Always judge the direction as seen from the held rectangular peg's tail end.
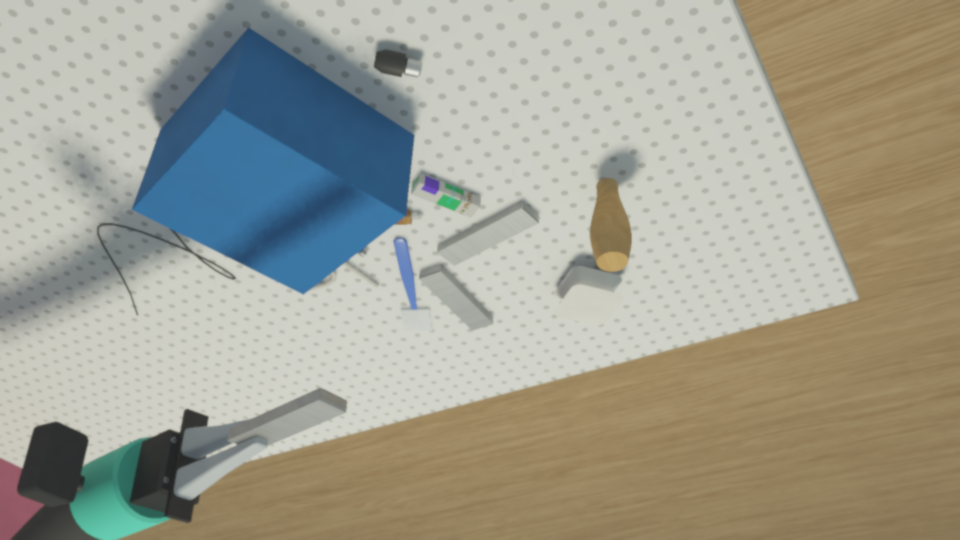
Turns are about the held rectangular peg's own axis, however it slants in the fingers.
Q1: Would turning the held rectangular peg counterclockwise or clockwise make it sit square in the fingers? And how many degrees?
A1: 1.7° clockwise
